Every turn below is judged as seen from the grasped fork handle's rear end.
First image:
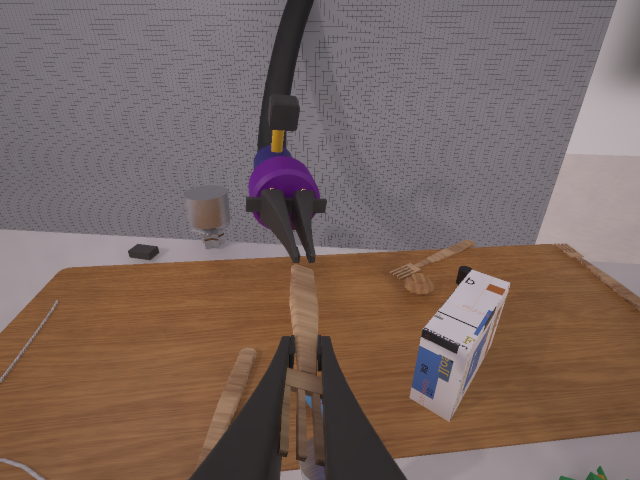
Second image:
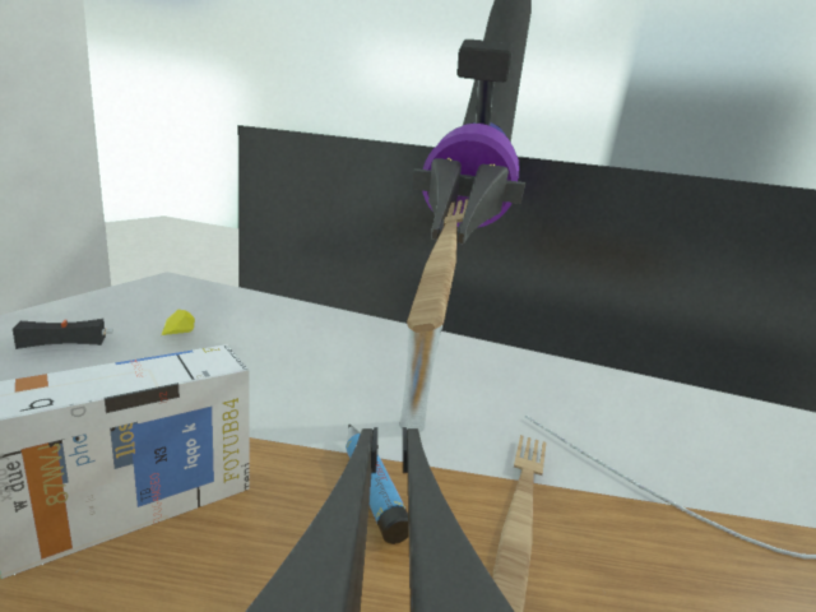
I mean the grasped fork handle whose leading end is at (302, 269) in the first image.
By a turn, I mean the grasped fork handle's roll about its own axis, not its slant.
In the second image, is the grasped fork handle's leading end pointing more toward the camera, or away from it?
toward
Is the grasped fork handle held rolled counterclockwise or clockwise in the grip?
clockwise
